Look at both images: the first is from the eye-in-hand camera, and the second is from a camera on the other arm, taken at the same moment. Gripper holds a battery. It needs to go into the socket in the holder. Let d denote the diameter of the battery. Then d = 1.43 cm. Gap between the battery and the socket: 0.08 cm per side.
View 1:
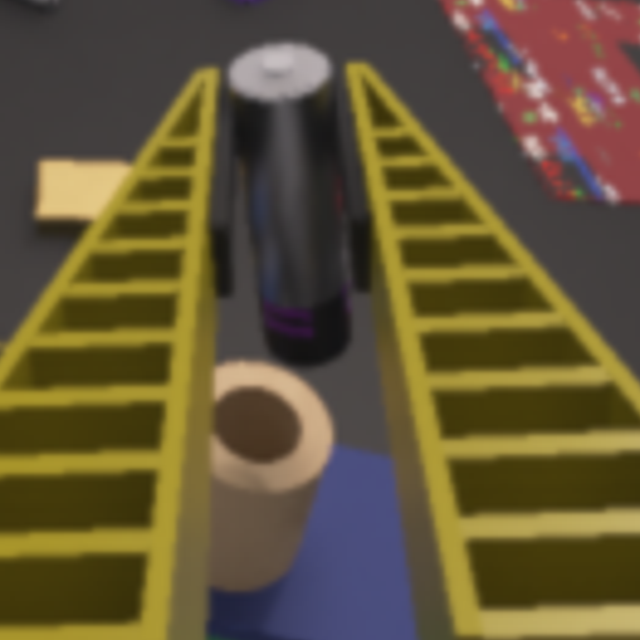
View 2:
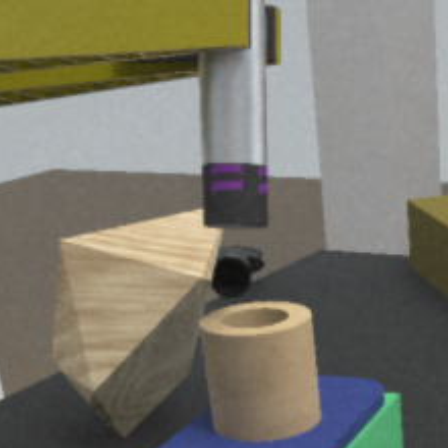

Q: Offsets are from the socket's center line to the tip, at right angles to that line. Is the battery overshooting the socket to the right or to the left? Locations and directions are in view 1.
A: right
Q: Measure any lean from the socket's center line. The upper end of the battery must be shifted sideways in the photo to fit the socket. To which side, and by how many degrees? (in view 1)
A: Right, 16°
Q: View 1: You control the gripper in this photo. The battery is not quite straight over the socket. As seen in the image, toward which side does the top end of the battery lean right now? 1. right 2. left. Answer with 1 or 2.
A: 2
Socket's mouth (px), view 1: [256, 423]
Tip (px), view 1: [308, 335]
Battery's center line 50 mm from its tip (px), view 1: [278, 68]
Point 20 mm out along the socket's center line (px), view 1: [278, 337]
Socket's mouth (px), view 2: [255, 317]
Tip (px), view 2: [236, 227]
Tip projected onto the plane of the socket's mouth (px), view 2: [248, 323]
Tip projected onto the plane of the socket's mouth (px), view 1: [282, 427]
